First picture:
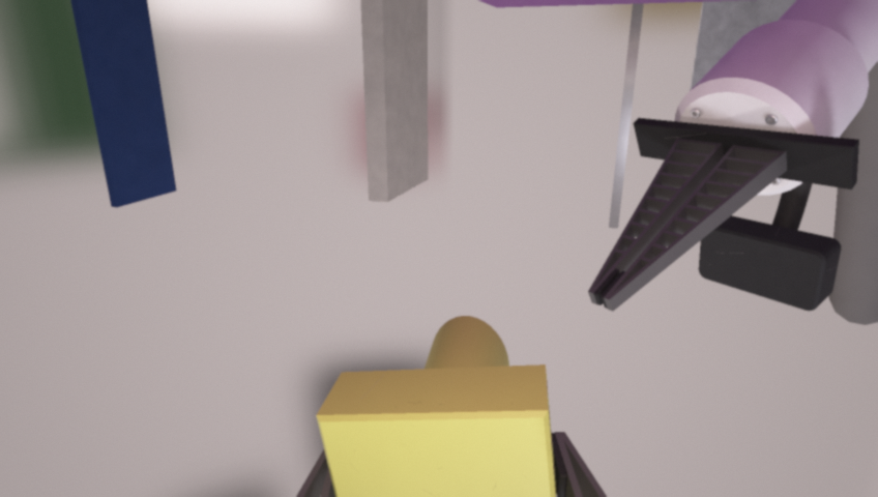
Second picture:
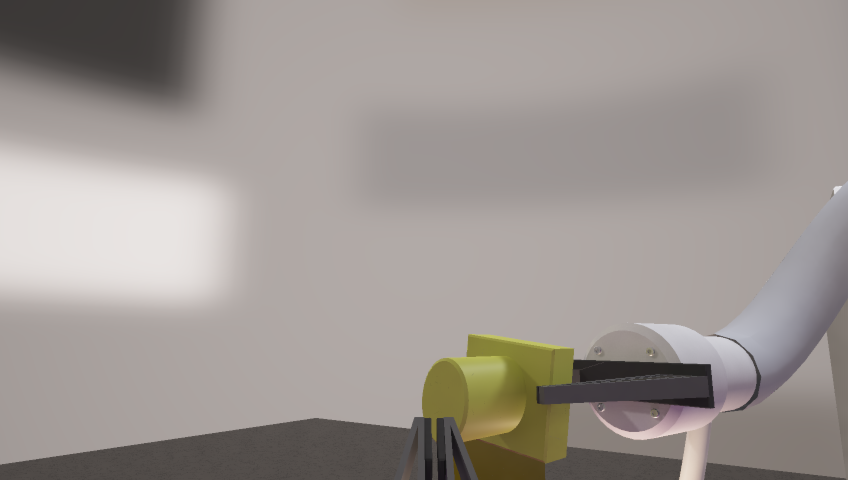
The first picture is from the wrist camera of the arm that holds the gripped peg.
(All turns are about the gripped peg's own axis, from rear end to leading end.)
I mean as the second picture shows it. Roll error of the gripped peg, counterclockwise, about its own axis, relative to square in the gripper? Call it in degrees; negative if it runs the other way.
-8
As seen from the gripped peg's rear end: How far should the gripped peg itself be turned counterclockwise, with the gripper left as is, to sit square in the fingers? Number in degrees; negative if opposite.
-8
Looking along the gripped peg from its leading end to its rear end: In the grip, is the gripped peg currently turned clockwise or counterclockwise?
Clockwise
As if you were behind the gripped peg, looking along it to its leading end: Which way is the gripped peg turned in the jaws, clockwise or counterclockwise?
Counterclockwise
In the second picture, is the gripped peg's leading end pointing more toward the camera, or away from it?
Toward
